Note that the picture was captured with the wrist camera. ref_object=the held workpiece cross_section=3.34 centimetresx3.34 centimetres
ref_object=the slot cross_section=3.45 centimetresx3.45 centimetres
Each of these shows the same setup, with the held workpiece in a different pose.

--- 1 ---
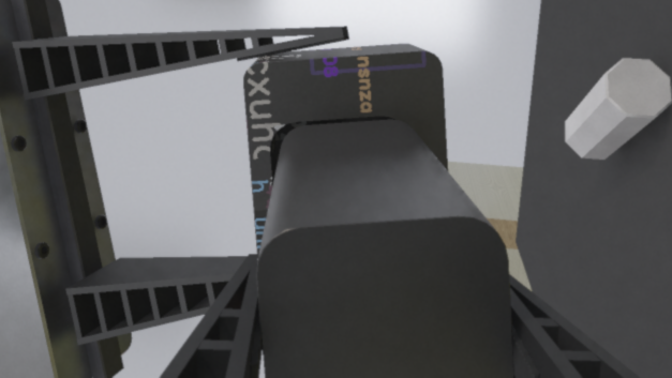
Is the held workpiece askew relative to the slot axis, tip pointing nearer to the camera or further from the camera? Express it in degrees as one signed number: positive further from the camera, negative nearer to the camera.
0.0
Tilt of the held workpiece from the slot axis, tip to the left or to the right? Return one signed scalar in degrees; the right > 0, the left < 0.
0.0
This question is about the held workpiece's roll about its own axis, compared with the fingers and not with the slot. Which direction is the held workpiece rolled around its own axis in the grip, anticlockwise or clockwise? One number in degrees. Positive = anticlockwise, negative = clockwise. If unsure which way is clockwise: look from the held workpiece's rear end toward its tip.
5.7
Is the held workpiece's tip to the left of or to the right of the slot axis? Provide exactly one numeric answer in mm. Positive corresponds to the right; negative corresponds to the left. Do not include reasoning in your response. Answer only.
2.2
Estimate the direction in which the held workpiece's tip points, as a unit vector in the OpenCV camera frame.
[0.02, -0.10, 0.99]

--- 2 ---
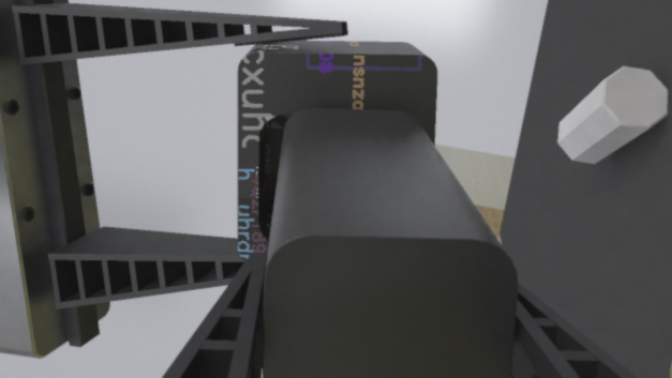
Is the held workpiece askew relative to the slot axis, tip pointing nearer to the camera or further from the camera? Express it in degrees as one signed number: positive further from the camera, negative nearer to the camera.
-1.6
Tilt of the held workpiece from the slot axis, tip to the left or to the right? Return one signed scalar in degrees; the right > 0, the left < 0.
-0.8
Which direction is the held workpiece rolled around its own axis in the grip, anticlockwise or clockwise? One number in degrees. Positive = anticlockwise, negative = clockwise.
0.0
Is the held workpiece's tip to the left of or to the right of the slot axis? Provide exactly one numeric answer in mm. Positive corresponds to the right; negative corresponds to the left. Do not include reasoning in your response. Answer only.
6.0
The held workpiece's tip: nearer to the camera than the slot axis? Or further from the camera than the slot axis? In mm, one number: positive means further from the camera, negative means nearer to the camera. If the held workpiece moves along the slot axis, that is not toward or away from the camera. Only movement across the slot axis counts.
-2.2
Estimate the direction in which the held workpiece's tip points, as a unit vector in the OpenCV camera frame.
[0.01, -0.17, 0.99]

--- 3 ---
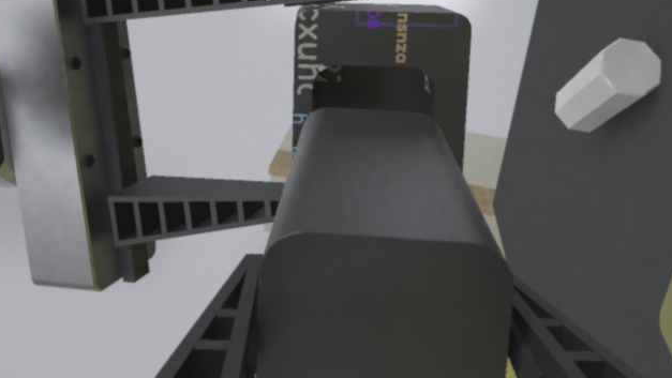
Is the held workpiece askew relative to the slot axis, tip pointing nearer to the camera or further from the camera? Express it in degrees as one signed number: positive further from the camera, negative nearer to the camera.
1.3
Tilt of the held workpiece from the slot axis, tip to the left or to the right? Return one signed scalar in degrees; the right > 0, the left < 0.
3.7
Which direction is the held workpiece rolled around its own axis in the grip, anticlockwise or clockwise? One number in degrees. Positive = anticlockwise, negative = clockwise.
-0.8
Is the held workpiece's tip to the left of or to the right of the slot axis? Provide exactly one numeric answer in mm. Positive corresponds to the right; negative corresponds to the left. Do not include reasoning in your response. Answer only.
-4.9
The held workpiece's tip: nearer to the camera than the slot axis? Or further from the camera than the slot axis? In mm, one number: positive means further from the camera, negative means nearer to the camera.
4.1
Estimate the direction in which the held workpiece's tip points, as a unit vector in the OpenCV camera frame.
[0.08, -0.16, 0.98]

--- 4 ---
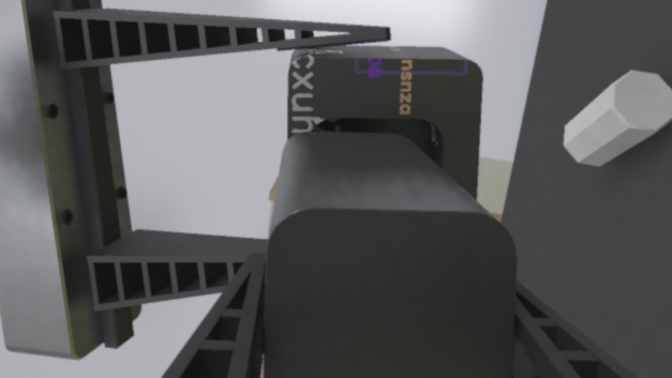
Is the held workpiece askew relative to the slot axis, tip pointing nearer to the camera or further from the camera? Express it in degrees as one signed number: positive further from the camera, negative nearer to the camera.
4.7
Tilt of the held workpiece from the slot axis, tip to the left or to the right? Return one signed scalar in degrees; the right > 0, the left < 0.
-1.8
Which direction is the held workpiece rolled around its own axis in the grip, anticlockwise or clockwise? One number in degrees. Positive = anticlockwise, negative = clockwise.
0.0
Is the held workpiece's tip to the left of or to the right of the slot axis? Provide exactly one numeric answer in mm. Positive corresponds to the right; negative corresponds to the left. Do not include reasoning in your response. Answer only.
-7.2
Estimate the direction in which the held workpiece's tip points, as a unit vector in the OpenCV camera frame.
[0.00, -0.05, 1.00]

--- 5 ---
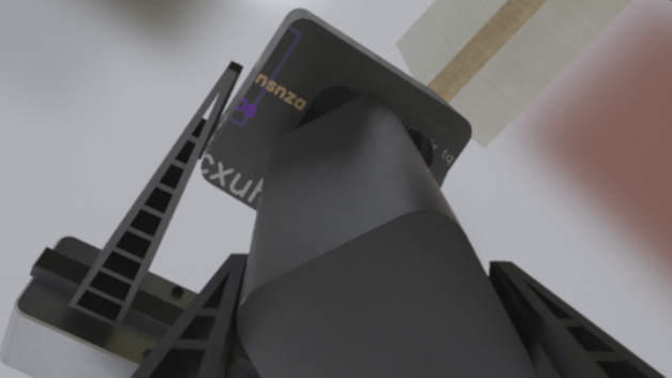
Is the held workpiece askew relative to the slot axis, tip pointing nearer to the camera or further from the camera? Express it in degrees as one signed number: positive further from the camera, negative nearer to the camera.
1.0
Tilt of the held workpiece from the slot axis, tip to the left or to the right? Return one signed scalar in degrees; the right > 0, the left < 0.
2.2
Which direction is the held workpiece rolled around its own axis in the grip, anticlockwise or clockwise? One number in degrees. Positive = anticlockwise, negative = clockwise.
29.5
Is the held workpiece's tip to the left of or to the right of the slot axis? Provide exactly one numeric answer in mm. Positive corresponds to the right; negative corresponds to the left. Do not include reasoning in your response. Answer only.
-0.3
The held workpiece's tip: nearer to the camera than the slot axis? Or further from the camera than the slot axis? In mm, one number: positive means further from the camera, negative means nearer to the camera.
-0.1
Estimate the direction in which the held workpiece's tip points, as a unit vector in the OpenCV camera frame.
[0.01, -0.17, 0.99]

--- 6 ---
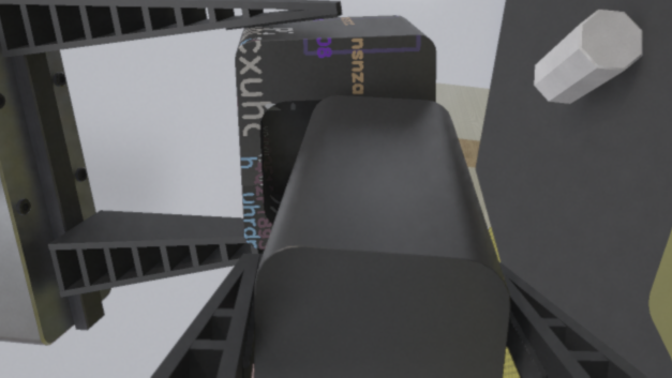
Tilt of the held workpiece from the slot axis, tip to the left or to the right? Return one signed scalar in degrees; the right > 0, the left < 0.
8.0
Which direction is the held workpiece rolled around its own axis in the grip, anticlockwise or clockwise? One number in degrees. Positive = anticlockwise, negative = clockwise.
-0.1
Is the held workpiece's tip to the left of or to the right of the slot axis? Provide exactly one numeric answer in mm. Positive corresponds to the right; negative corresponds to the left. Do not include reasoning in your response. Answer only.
11.5
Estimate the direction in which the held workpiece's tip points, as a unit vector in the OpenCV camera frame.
[0.12, -0.23, 0.97]

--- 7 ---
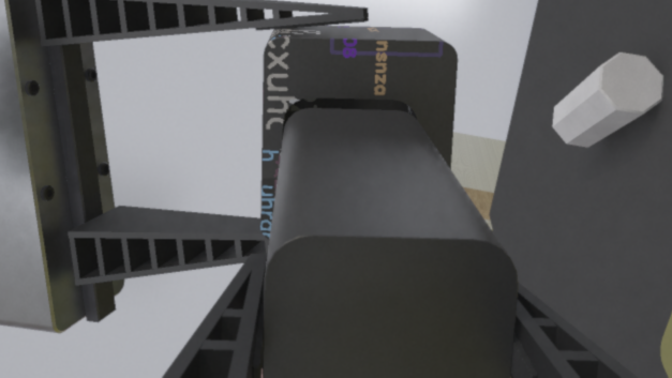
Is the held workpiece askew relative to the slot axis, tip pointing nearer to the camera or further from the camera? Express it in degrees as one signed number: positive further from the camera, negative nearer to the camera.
0.0
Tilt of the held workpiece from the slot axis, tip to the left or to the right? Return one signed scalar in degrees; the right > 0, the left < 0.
0.0
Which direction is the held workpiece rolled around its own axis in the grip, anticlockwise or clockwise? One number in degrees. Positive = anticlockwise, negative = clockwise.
0.0
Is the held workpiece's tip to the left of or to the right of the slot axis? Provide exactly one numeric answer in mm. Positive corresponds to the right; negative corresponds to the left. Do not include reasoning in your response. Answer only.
0.0
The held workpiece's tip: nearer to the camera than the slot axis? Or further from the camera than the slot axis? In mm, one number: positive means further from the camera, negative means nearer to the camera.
0.0
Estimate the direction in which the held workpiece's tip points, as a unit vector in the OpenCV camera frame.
[0.01, -0.17, 0.99]

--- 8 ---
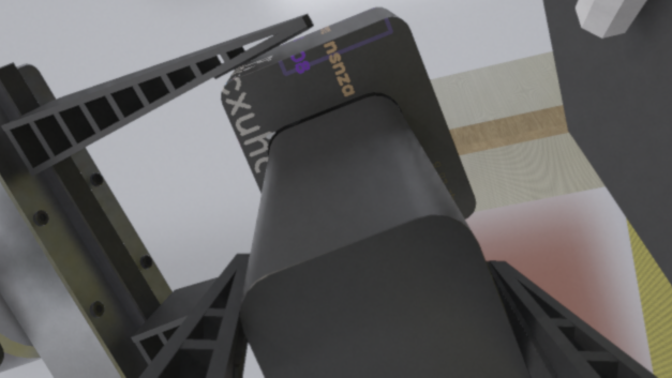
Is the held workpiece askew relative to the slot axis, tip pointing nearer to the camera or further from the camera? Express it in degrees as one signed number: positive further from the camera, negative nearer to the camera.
-0.1
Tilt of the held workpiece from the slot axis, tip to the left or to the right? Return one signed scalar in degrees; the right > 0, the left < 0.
0.0
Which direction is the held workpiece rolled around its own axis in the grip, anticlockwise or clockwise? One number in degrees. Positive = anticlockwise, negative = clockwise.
23.7
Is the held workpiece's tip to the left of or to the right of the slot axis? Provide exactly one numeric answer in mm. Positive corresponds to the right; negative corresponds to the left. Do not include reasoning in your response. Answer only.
0.1
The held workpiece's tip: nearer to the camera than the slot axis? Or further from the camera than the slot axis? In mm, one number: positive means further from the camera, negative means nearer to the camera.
0.0
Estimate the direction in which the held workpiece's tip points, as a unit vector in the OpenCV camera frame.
[0.01, -0.17, 0.99]
